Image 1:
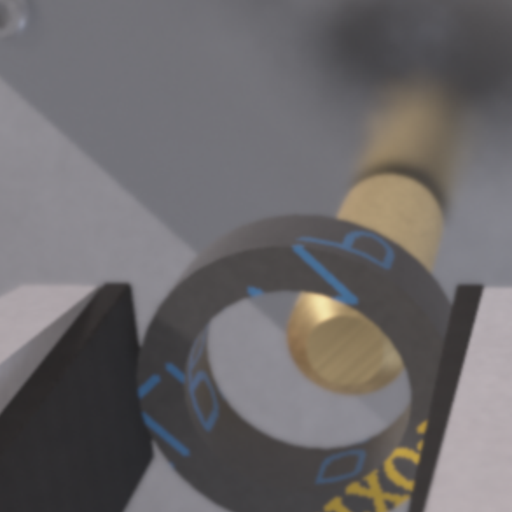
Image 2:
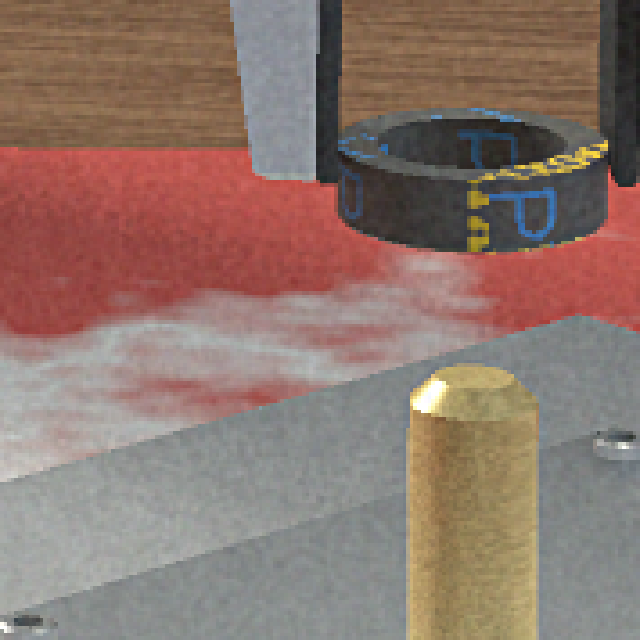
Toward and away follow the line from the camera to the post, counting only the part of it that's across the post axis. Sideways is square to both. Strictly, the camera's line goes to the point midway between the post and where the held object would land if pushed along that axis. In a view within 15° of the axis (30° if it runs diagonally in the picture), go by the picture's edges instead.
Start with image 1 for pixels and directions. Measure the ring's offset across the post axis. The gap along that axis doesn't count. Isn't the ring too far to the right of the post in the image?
No

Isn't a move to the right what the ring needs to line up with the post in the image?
Yes

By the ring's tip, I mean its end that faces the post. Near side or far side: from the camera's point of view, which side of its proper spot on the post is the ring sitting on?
Near side

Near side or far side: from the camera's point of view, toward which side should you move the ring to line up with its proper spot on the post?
Far side

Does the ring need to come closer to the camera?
No.
